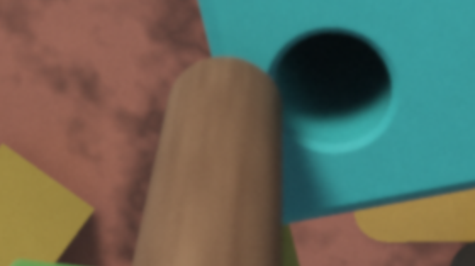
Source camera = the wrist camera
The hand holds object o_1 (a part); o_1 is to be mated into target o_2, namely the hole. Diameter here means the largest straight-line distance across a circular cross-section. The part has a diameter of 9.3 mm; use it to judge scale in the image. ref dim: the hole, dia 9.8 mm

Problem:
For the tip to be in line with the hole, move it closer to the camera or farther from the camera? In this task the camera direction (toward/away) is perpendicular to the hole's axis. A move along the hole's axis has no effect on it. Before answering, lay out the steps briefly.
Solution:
Tip at (225, 106), hole at (332, 90)
Gap along the axis ≈ 0.6 mm
Pushed straight in, it lands at (226, 104)
Its miss has a component of 35.3 px farther from the camera
Scale that way ≈ 11.42 px/mm
Offset = 35.3 / 11.42 = 3.1 mm
Answer: Closer
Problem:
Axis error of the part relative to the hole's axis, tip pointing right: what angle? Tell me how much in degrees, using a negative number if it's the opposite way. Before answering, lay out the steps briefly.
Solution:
Tip at (225, 106)
30 mm back along its center line: (211, 244)
If it were straight, that would be at (180, 257)
The difference has a component of 27.6 px right
At about 15.6 px/mm, that's 27.6 / 15.6 = 1.8 mm
Its rear end leans asin(1.8 / 30) = 3° that way, so its tip points left
Answer: -3
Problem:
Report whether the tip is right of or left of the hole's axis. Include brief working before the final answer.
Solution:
Tip at (225, 106), hole at (332, 90)
Gap along the axis ≈ 0.6 mm
Pushed straight in, it lands at (226, 104)
Its miss has a component of 101.0 px left
Scale that way ≈ 12.31 px/mm
Offset = 101.0 / 12.31 = 8.2 mm
Answer: Left
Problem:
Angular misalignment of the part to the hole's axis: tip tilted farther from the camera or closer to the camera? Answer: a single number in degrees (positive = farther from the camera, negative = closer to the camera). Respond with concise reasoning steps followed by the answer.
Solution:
If it were straight, the part would be seen about 20° from end-on
It's seen about 18° from end-on
Its rear end leans 20 - 18 = 2° closer to the camera, so its tip points farther from the camera
Answer: 2
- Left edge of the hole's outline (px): (273, 78)
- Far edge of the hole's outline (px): (320, 145)
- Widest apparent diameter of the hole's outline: 120 px
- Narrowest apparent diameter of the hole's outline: 112 px
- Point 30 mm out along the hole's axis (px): (314, 236)
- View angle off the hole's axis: 19°
